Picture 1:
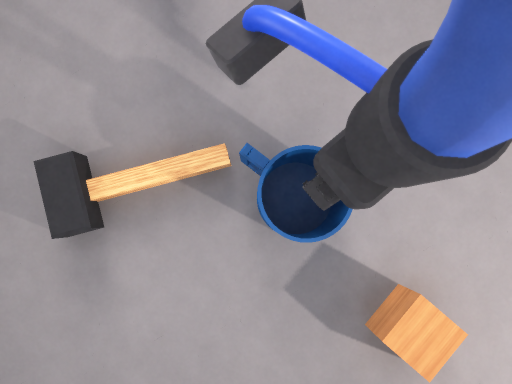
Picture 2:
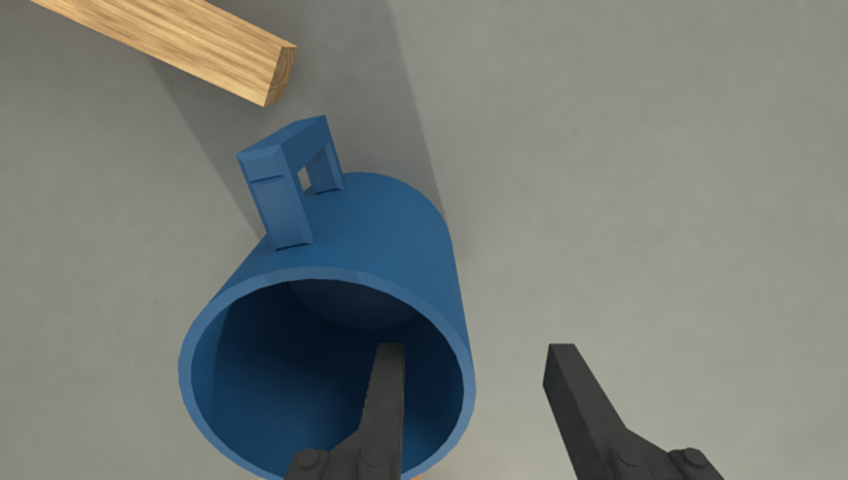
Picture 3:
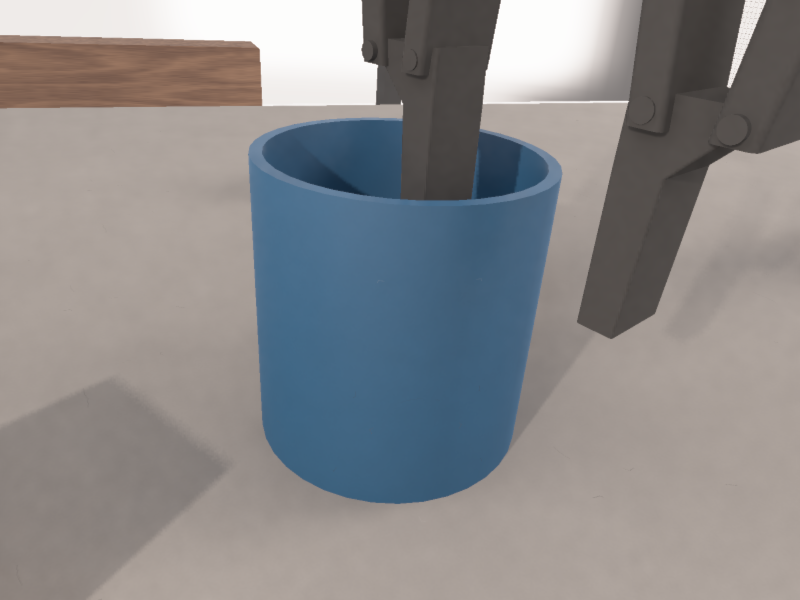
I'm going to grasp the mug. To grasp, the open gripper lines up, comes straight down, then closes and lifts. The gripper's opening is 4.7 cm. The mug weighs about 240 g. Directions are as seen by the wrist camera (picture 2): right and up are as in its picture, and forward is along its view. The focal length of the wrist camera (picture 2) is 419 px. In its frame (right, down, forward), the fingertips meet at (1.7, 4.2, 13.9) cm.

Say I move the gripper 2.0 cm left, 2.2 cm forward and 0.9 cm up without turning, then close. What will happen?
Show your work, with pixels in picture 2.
Open fingertips: (354, 324) and (476, 324)
Their height above the table: 4.8 cm
Way in: clear.
The fingers overlap it by 4.1 cm from their tips.
Width at the pads: 0.6 cm
Once gripped, the pads press on it about 10° from head-on.
Weight: about 240 g
Center of mass: (350, 287), 4.3 cm horizontally from the middle of where it's gripped
The pads can hold that.
Answer: It's held firmly, and lifts cleanly.
